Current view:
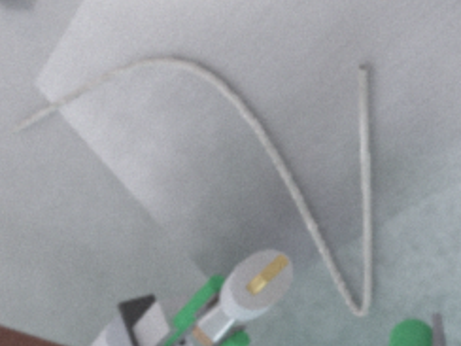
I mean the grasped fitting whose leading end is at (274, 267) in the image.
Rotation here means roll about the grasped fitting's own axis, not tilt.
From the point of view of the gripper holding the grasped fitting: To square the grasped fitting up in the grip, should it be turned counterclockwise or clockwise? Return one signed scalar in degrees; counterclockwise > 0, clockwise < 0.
25
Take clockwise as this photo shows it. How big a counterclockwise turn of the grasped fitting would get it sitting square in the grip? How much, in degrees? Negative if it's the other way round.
-25
